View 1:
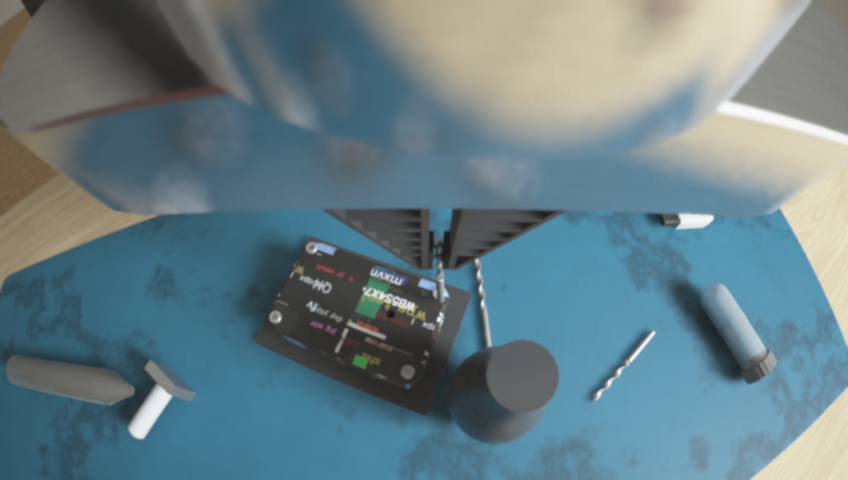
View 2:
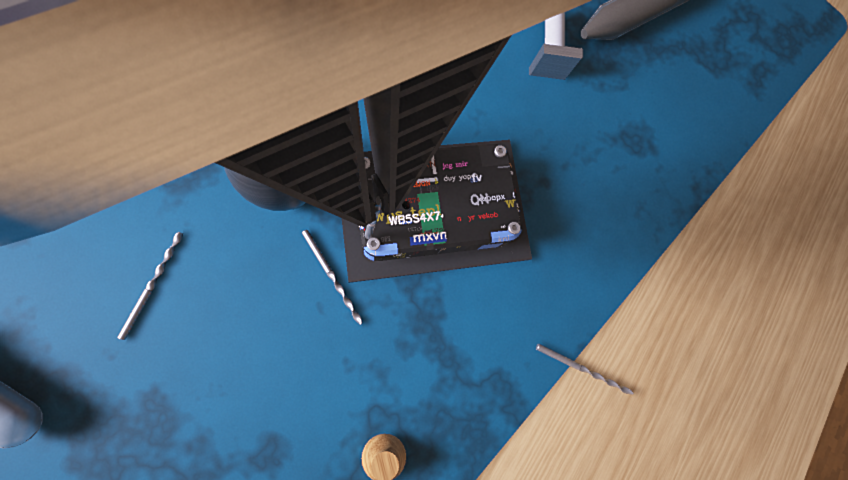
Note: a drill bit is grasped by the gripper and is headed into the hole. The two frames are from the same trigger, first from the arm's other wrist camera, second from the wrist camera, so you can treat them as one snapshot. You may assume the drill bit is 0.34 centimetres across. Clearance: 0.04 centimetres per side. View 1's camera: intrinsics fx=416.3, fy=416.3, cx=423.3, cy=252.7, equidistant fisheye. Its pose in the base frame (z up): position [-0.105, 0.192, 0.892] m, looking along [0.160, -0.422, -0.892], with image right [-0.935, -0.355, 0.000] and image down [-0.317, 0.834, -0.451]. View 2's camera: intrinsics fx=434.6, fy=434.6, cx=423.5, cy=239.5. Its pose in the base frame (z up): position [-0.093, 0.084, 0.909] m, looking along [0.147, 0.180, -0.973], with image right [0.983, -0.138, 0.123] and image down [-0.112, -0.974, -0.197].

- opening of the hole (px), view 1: (390, 313)
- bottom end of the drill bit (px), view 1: (440, 299)
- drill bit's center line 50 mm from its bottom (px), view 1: (437, 248)
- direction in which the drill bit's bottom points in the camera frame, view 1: [0.06, 0.47, 0.88]
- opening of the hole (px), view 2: (406, 205)
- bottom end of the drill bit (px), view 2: (368, 235)
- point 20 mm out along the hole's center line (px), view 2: (410, 192)
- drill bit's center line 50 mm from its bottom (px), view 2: (376, 205)
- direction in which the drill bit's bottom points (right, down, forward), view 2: [-0.18, 0.20, 0.96]
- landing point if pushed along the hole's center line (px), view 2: (368, 237)
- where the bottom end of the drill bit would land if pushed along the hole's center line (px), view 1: (440, 302)
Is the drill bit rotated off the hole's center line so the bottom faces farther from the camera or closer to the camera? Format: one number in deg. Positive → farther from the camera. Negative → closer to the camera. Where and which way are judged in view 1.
-1
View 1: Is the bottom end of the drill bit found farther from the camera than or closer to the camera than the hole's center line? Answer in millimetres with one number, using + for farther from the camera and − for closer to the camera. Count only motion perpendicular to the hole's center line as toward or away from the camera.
4.3
